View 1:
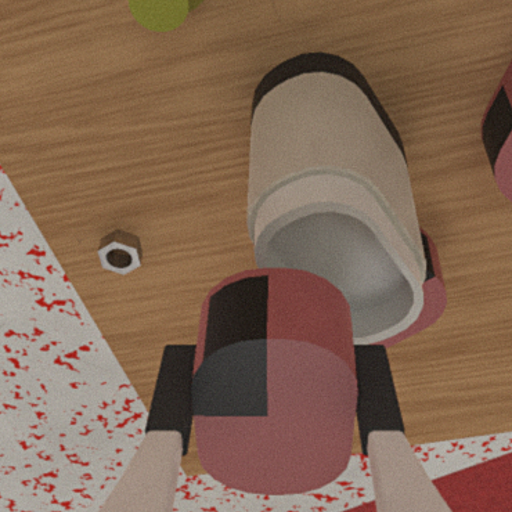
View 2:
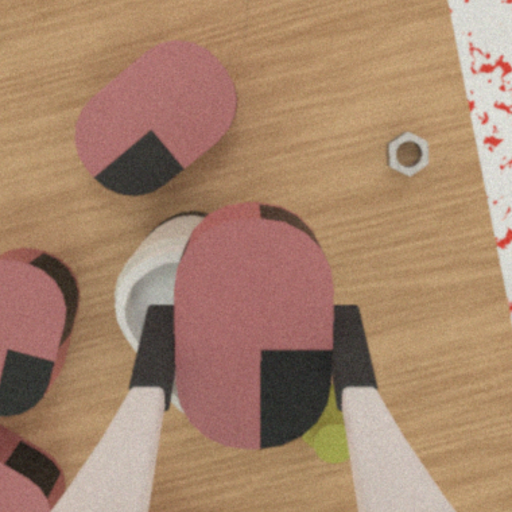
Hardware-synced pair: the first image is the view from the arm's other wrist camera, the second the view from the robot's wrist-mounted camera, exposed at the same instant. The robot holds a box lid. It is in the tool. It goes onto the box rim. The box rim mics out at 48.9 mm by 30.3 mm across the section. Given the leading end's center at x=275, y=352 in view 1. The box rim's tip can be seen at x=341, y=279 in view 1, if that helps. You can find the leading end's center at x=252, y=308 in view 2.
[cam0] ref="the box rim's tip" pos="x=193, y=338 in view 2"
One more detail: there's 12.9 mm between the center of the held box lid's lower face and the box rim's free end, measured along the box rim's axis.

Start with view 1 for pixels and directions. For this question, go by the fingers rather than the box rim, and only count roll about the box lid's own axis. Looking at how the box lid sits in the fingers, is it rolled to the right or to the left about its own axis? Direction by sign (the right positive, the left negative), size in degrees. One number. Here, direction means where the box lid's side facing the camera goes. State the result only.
0

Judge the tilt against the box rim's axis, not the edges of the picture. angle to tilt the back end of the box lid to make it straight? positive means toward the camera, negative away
-2°

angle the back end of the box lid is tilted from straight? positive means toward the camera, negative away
+2°

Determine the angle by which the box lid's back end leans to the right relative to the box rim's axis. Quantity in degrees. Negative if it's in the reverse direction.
0

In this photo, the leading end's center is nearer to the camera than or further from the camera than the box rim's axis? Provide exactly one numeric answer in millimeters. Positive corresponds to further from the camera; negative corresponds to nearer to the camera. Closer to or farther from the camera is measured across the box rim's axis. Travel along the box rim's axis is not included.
11

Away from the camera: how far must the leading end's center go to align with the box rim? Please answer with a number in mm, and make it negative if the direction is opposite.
-11

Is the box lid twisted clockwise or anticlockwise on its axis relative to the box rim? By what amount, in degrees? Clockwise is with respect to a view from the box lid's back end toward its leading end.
Clockwise, 32°

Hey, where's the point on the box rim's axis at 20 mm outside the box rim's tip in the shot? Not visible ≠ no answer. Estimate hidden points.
x=346, y=342

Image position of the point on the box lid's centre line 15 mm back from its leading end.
x=274, y=401

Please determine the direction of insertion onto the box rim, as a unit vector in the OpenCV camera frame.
[0.01, -0.69, 0.72]

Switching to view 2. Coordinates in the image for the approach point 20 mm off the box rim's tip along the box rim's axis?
x=187, y=362

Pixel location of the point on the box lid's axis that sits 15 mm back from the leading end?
x=253, y=328

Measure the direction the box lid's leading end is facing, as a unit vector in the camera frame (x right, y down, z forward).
[-0.01, -0.22, 0.98]

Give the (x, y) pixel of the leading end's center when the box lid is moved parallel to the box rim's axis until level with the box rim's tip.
x=252, y=295

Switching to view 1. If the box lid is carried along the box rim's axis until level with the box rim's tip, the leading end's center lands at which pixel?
x=275, y=313
